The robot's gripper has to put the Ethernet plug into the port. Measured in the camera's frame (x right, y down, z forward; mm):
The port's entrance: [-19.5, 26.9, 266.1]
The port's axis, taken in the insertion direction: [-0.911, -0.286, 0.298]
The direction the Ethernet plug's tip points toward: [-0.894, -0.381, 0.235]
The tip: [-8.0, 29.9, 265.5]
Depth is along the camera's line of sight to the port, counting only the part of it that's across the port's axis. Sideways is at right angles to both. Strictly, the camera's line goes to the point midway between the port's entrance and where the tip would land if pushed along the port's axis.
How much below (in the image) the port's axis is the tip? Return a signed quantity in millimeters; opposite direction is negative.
-1
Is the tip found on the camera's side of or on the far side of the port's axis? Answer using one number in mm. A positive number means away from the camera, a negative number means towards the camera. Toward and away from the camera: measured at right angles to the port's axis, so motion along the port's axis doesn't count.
3
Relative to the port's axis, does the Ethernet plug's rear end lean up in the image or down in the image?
down
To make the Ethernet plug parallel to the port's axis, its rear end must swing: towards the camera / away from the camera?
towards
